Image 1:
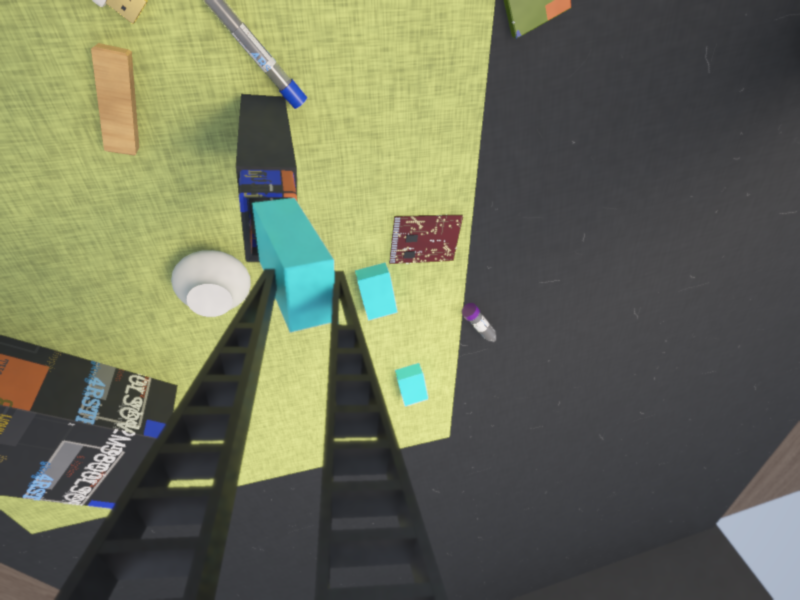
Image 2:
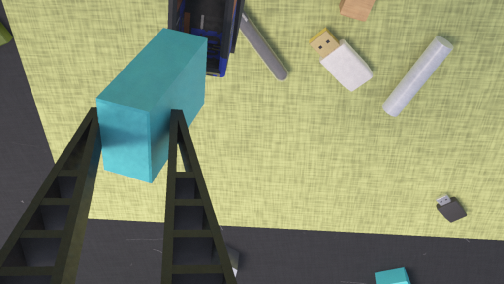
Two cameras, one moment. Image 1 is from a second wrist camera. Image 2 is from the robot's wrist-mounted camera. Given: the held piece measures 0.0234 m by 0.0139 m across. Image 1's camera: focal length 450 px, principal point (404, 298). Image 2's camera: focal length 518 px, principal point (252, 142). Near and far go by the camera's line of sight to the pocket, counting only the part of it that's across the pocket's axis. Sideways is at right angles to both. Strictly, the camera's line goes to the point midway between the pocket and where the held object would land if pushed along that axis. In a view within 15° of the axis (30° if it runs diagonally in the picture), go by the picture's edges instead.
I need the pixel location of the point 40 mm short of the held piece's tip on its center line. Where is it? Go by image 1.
(311, 297)
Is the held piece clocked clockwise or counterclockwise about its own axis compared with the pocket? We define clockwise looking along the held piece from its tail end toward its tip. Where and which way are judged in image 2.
counterclockwise
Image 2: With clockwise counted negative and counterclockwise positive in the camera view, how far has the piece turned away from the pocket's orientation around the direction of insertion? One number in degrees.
+2°
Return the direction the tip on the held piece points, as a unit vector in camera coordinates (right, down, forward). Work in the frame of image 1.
[-0.44, -0.59, 0.68]
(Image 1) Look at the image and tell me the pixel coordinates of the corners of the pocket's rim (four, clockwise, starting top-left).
(246, 199), (290, 199), (291, 256), (251, 257)
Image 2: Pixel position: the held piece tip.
(185, 66)
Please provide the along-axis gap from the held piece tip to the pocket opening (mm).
11 mm
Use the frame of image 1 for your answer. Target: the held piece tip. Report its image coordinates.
(276, 230)
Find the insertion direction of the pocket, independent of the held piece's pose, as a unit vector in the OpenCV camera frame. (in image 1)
[-0.25, -0.63, 0.74]
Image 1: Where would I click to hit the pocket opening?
(270, 229)
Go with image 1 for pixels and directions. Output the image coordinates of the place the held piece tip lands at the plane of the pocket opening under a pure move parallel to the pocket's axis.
(275, 215)
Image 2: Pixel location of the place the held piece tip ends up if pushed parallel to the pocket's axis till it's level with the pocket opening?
(190, 49)
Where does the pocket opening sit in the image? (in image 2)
(198, 34)
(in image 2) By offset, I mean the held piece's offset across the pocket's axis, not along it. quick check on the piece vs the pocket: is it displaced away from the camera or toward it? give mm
away from the camera, 6 mm
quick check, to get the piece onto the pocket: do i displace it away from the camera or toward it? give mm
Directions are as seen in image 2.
toward the camera, 6 mm
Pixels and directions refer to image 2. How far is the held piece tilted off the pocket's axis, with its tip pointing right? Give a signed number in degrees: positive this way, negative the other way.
+12
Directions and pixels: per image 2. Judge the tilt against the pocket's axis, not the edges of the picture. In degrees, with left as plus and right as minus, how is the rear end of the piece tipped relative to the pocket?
+12°
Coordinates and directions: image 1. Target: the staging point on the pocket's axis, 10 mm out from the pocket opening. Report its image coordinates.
(271, 243)
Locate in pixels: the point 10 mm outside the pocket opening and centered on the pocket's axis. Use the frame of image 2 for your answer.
(193, 49)
